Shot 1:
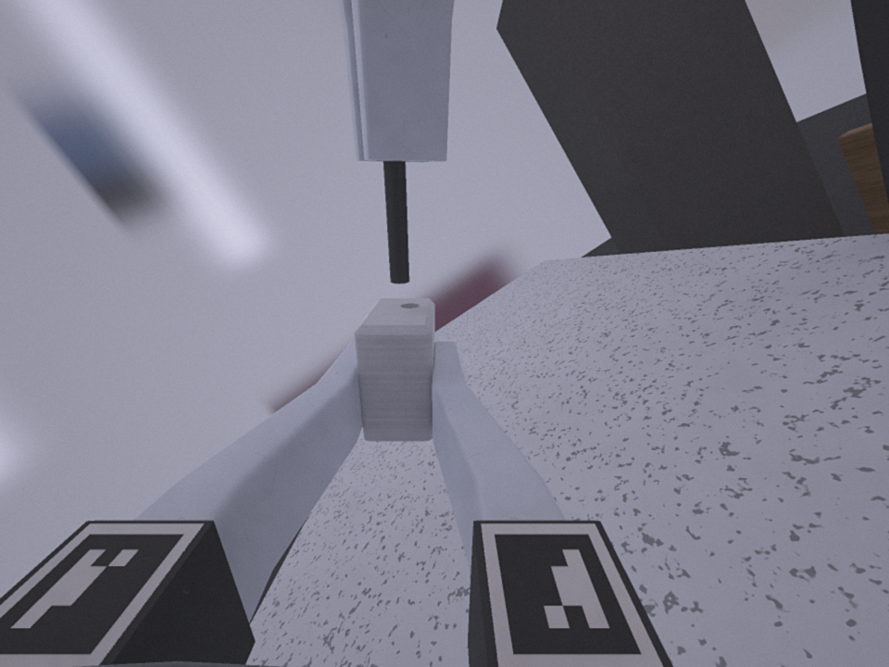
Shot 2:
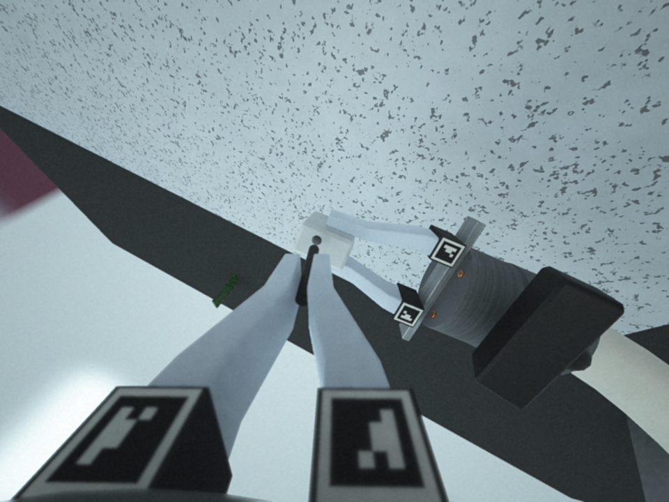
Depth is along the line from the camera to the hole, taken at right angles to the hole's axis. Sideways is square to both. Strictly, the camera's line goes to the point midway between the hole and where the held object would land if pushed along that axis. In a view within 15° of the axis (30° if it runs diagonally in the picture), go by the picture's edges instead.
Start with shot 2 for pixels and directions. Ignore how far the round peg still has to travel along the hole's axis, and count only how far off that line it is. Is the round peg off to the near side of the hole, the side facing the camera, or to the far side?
far

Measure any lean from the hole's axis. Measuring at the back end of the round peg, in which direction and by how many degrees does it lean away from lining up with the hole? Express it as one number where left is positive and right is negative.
-7°
